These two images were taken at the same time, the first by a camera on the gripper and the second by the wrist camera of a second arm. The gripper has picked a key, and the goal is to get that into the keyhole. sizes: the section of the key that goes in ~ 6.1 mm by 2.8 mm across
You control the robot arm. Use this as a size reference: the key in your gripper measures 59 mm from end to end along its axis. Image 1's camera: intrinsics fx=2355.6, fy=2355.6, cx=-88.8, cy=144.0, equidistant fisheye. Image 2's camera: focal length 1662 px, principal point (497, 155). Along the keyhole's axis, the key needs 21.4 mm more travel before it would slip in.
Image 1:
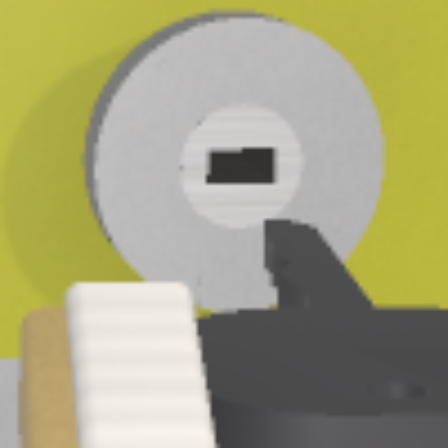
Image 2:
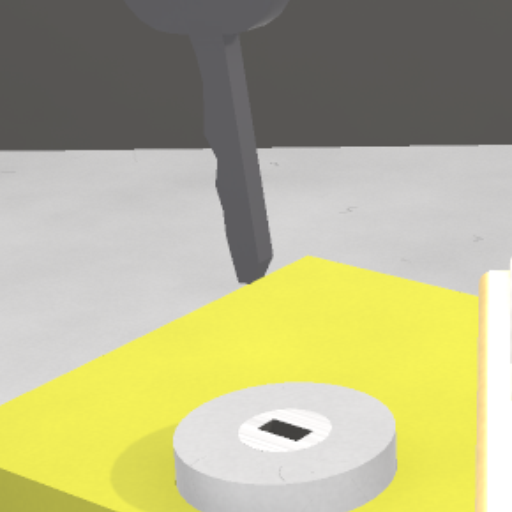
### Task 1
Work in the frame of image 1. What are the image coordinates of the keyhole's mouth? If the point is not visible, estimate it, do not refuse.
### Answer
(241, 166)
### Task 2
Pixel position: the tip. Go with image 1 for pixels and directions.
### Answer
(274, 234)
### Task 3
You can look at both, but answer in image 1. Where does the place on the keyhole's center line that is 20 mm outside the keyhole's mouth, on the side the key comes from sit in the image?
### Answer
(296, 206)
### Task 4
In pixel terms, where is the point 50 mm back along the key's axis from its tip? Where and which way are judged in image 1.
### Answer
(384, 401)
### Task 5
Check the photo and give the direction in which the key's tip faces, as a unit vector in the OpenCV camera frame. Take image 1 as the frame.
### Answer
[0.00, -0.19, 0.98]
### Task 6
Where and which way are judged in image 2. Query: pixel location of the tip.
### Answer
(251, 279)
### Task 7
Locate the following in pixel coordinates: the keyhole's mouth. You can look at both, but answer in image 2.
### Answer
(285, 430)
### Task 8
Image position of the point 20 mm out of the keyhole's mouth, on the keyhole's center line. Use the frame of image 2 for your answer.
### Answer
(277, 288)
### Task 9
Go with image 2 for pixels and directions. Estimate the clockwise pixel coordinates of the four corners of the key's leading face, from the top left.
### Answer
(238, 282), (253, 275), (263, 276), (249, 284)
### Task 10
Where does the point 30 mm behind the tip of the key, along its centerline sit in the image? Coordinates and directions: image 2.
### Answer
(214, 48)
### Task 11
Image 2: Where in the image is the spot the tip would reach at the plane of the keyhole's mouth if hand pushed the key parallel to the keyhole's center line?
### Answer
(260, 432)
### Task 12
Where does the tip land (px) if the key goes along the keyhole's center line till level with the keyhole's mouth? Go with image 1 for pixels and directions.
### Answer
(217, 188)
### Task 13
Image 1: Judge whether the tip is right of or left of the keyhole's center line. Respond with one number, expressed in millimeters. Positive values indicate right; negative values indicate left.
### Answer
-2
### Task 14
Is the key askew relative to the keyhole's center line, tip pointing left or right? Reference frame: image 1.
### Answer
right
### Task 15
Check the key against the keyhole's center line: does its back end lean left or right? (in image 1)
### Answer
left
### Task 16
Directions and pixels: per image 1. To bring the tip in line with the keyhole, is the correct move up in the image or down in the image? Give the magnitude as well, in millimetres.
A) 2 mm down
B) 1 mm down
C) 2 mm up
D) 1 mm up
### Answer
C
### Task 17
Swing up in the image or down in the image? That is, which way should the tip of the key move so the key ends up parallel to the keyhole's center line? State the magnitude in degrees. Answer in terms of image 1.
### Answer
down, 1°
